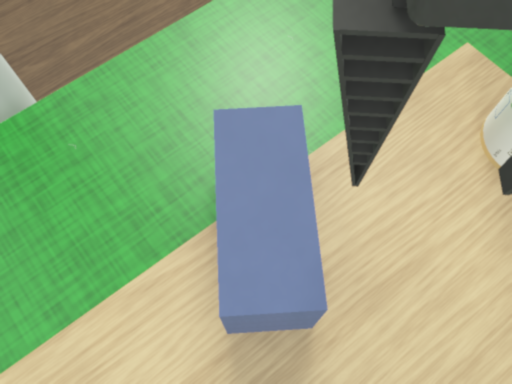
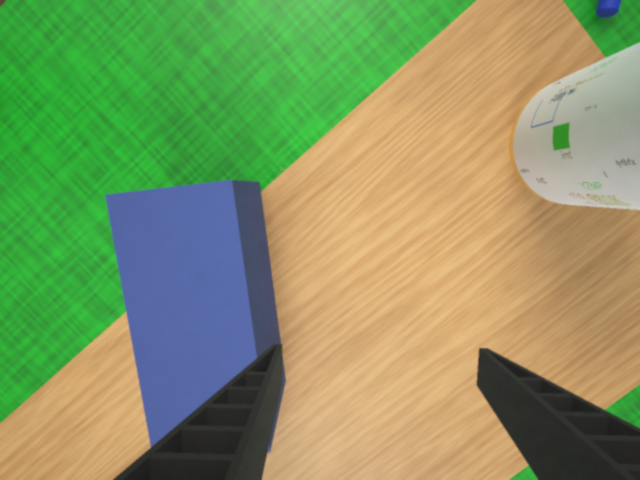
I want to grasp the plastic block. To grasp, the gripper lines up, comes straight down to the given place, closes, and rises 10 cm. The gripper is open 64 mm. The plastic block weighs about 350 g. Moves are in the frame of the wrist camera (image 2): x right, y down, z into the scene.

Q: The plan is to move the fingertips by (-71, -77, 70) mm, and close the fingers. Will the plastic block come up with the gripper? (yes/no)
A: no

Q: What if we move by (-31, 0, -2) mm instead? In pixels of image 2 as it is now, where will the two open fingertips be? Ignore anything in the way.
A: (185, 364) and (382, 368)

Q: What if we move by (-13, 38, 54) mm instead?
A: (264, 408) and (403, 411)

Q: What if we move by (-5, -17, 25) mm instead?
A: (275, 299) and (438, 302)

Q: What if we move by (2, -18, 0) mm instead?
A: (289, 308) and (484, 312)

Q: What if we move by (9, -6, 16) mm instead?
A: (311, 333) and (486, 337)

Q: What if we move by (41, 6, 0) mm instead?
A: (405, 381) and (601, 385)

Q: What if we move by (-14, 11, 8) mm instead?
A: (246, 387) and (429, 391)
